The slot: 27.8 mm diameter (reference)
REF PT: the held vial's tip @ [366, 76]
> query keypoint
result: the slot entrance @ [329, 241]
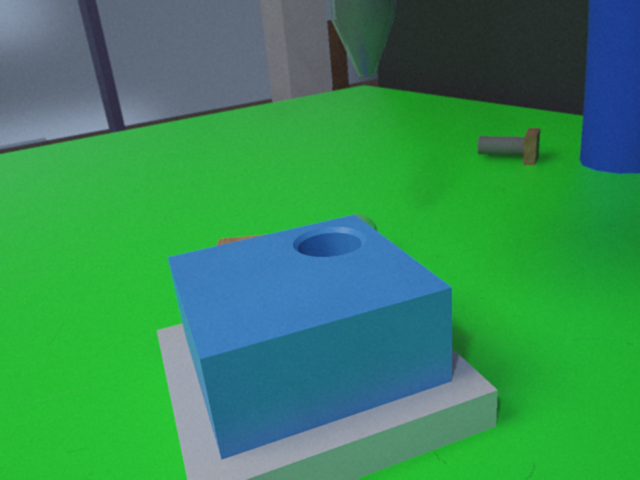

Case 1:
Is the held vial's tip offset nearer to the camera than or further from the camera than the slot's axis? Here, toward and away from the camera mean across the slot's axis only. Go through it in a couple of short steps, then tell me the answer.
Leading end at [366, 76], slot at [329, 241]
Gap along the axis ≈ 64.6 mm
Pushed straight in, it lands at [375, 218]
Its miss has a component of 18.8 px further from the camera
Scale that way ≈ 0.86 px/mm
Offset = 18.8 / 0.86 = 21.9 mm
Answer: further

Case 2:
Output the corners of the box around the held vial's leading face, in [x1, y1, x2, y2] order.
[359, 74, 374, 77]

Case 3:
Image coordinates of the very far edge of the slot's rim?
[329, 228]

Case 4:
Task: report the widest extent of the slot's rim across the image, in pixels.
64 px

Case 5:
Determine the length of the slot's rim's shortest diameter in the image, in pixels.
26 px

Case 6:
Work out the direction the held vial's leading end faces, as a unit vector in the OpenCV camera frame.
[0.09, 0.91, 0.40]

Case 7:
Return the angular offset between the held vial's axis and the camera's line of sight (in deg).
82°

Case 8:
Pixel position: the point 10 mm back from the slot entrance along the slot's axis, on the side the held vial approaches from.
[327, 219]

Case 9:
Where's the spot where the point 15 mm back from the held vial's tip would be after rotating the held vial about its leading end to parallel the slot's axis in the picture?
[364, 38]
